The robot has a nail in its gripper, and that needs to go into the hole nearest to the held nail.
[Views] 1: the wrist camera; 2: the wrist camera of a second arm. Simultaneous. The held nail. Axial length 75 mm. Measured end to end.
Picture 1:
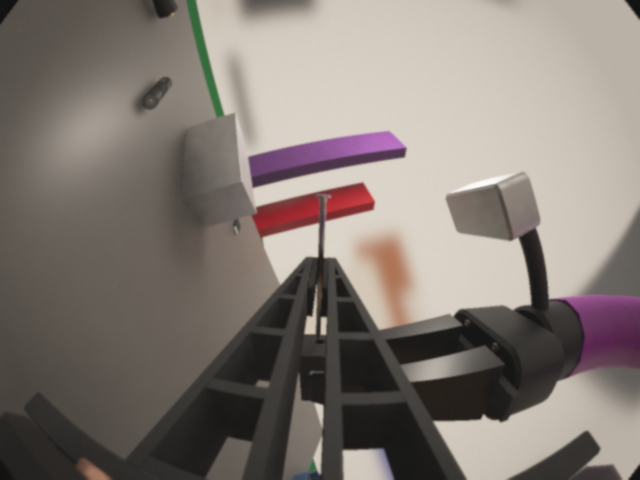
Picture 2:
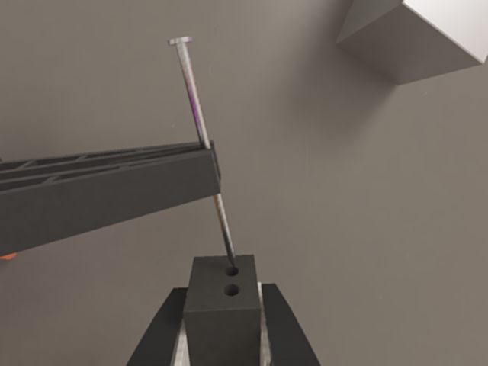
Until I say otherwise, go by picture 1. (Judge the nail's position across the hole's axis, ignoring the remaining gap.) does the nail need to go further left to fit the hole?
no
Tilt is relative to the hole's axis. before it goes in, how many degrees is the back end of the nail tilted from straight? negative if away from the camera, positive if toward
+9.2°
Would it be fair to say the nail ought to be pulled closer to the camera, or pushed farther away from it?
pulled
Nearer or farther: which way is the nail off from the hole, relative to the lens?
Farther
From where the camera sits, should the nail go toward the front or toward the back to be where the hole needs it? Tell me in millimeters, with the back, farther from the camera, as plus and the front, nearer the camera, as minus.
-1.2 mm
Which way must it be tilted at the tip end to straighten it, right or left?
right
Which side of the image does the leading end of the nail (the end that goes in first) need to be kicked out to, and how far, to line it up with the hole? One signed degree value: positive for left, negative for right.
-2.5°
